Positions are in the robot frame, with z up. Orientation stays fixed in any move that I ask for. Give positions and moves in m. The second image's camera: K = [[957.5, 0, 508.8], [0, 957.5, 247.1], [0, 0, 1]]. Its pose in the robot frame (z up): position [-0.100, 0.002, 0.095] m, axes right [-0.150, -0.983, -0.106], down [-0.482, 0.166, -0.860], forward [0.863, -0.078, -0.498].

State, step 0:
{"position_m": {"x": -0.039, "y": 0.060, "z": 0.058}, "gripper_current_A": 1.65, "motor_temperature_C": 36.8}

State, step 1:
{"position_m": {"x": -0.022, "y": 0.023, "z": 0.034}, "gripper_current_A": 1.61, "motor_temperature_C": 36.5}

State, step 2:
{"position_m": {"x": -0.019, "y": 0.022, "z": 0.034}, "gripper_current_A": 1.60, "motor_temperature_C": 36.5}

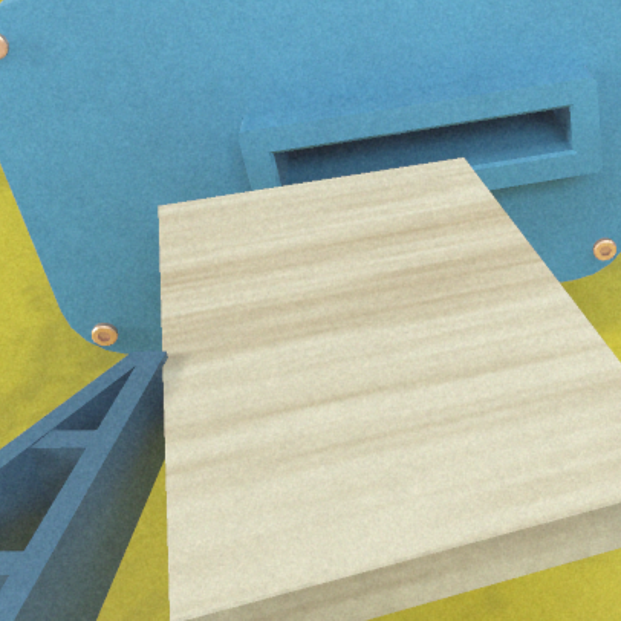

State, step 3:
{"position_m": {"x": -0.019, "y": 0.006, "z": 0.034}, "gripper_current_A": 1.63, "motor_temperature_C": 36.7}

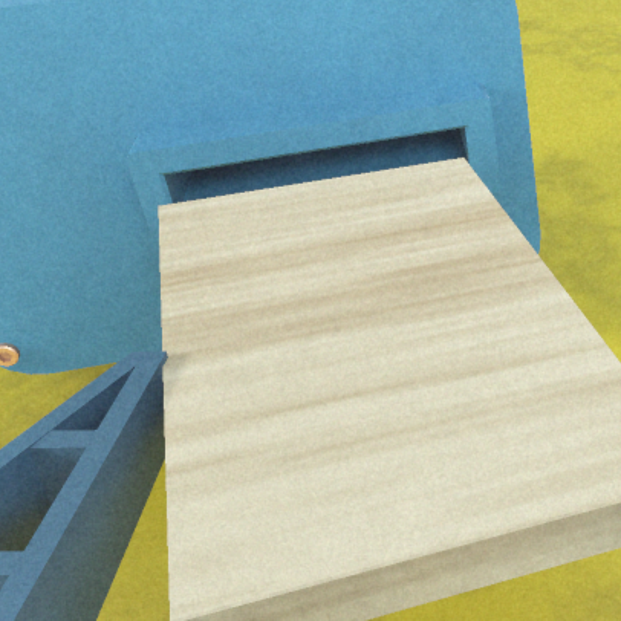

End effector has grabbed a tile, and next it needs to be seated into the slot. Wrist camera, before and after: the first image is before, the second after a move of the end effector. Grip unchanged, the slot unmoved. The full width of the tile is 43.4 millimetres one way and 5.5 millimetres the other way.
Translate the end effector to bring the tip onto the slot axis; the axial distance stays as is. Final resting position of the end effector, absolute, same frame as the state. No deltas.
{"x": -0.019, "y": 0.006, "z": 0.034}
